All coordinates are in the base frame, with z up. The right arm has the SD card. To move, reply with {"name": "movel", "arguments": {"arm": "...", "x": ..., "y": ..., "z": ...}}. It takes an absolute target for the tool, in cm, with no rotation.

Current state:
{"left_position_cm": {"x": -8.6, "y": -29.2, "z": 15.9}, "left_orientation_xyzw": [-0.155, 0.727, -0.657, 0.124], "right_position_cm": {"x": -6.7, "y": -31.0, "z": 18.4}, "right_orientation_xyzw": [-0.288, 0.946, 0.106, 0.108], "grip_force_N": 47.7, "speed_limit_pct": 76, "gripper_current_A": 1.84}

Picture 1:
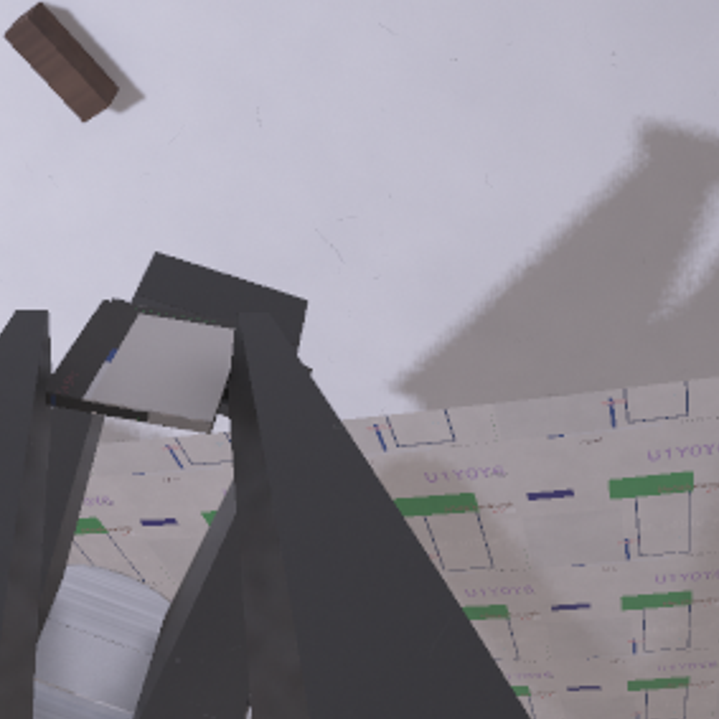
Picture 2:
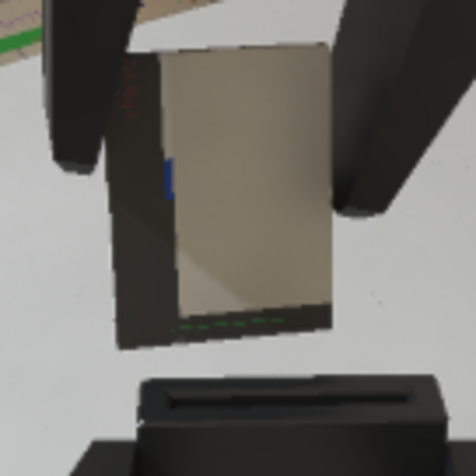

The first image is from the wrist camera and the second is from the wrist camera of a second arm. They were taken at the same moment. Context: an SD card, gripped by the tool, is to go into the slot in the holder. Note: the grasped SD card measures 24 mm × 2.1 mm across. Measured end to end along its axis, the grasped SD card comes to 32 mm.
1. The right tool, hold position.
{"name": "movel", "arguments": {"arm": "right", "x": -6.7, "y": -31.0, "z": 18.4}}
